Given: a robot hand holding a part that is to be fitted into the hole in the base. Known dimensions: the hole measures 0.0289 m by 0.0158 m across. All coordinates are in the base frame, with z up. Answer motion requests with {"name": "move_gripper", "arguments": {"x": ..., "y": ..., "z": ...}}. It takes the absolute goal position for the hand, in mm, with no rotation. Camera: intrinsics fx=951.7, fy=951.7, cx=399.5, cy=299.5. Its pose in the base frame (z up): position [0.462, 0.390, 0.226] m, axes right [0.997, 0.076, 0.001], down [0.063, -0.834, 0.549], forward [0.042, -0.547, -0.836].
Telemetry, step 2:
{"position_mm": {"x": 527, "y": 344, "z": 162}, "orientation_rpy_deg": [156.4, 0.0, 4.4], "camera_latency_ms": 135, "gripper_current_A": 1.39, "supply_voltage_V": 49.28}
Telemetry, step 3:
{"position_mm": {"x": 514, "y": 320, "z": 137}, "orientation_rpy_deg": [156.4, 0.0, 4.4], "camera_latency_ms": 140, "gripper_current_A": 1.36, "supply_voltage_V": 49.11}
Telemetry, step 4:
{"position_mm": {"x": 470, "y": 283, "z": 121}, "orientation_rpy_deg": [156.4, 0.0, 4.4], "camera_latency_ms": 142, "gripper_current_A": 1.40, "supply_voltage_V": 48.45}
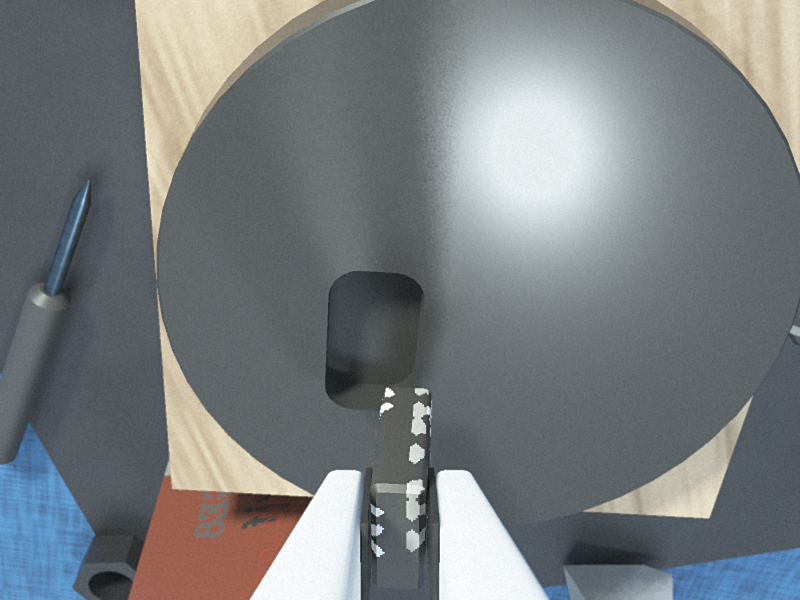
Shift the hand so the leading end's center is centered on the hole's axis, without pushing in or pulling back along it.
{"name": "move_gripper", "arguments": {"x": 463, "y": 295, "z": 121}}
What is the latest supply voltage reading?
48.45 V
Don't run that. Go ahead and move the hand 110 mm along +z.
{"name": "move_gripper", "arguments": {"x": 470, "y": 283, "z": 231}}
